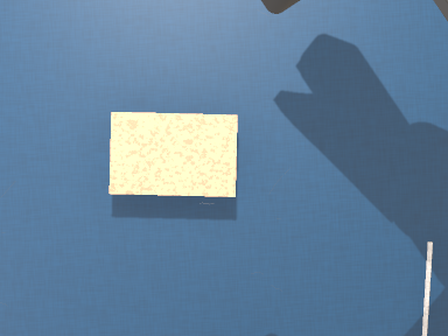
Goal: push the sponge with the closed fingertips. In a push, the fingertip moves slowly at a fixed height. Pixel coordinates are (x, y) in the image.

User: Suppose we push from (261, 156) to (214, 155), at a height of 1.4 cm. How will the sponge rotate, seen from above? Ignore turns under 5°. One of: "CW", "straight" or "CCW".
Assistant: straight
